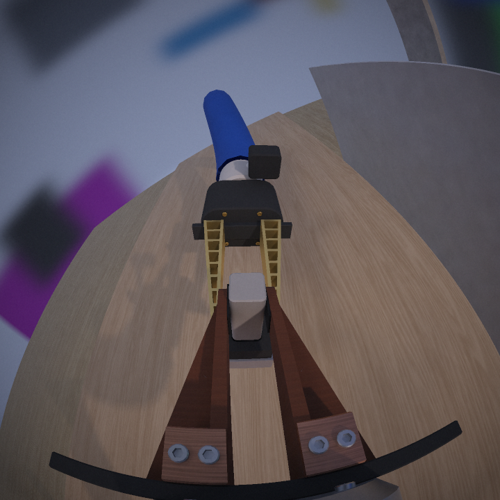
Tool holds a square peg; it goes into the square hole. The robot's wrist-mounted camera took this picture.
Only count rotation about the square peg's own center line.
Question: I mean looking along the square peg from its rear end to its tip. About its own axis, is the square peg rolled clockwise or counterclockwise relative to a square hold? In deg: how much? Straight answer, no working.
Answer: clockwise, 1.6°
